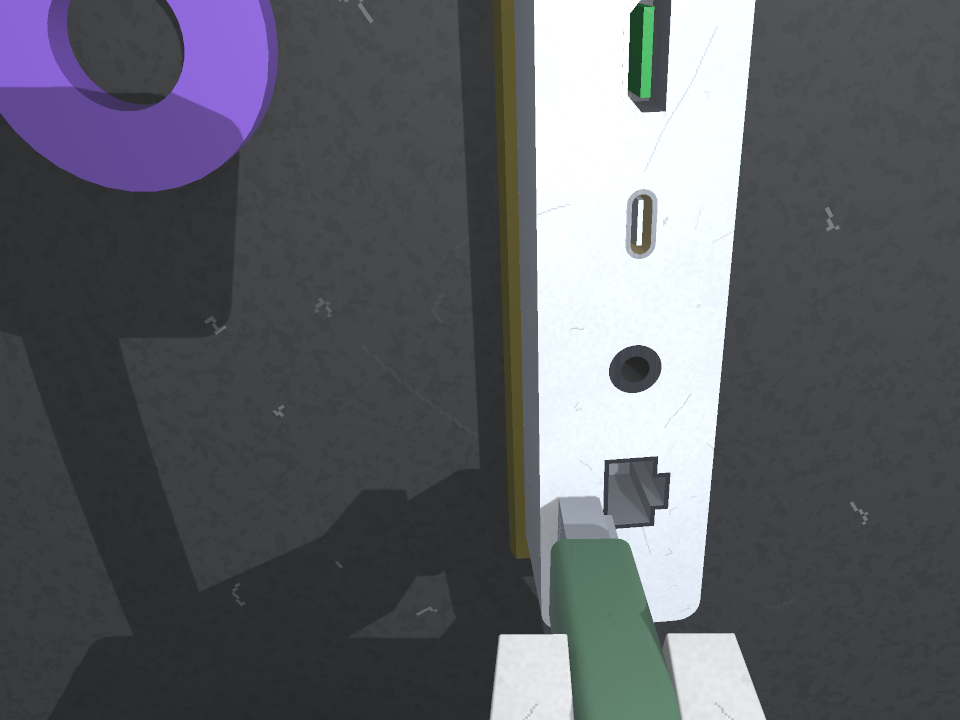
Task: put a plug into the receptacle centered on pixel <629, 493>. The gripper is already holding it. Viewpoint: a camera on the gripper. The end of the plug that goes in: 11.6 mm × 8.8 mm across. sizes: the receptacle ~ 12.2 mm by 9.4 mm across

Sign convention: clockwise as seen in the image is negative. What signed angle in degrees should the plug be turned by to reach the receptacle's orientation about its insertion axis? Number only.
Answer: 2

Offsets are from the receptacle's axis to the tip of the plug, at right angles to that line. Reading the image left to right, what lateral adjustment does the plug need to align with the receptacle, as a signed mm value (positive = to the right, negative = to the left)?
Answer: +10.0 mm

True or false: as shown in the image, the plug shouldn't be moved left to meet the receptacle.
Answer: True

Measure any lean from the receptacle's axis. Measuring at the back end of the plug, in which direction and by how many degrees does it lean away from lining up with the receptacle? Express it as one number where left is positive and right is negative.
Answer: +2°

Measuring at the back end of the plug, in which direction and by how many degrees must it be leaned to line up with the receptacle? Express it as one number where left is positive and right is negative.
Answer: -2°

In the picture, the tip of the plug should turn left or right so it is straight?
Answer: left

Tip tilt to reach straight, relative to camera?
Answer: 6° toward the camera.

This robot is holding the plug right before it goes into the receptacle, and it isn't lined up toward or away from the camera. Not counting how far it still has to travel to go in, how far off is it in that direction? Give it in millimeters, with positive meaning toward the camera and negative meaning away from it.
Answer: -2.6 mm

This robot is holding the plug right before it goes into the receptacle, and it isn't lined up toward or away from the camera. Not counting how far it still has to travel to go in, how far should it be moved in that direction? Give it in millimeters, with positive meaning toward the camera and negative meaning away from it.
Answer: +2.6 mm
